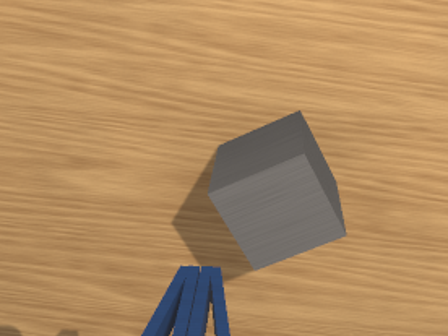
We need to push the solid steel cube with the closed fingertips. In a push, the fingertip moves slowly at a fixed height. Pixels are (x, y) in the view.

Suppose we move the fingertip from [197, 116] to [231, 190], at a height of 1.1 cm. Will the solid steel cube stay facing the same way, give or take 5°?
No
